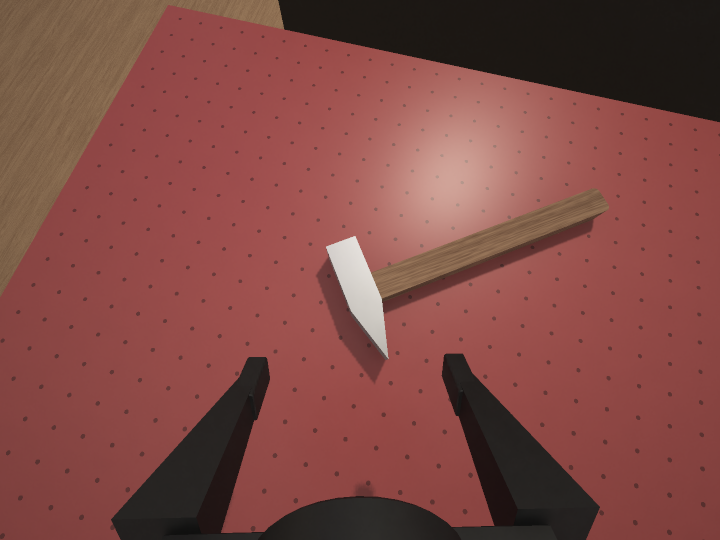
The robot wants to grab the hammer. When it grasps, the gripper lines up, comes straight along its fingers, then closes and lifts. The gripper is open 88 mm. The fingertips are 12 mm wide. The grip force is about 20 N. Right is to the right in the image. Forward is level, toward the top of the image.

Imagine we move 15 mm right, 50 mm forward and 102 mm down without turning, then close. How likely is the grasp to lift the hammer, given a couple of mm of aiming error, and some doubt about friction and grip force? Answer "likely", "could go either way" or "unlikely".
likely
